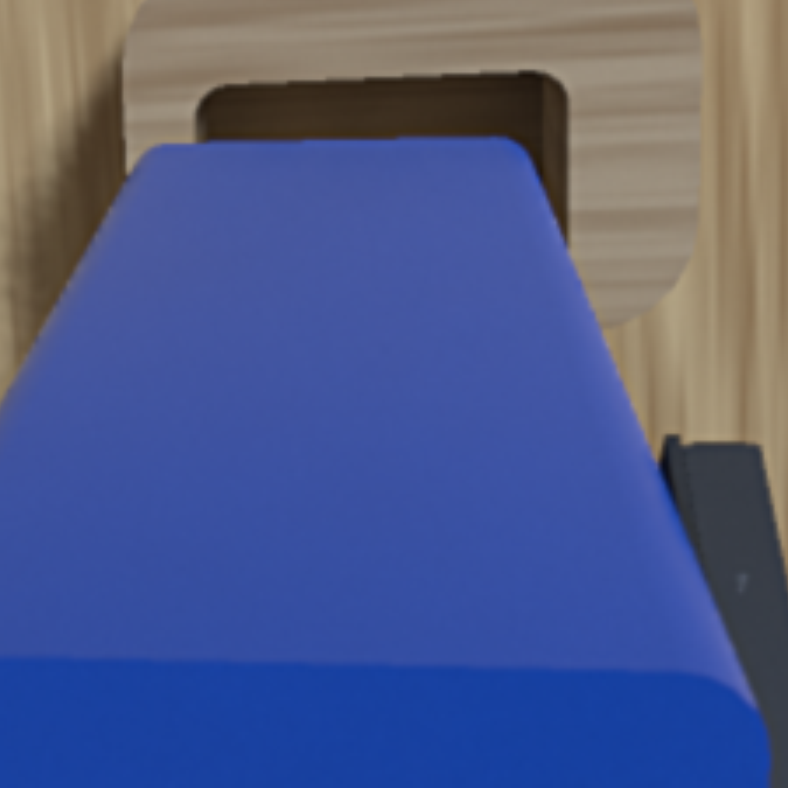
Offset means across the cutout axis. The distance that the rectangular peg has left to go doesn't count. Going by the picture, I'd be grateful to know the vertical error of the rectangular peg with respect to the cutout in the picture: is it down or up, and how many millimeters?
Down, 3.5 mm
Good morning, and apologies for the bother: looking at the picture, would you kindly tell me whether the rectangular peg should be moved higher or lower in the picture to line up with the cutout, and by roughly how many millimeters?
Higher, by 3.5 mm
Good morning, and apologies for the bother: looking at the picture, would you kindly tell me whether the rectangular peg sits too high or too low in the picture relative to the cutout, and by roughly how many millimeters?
Too low, by 3.5 mm
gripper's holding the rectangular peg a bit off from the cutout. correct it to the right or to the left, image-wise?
to the right
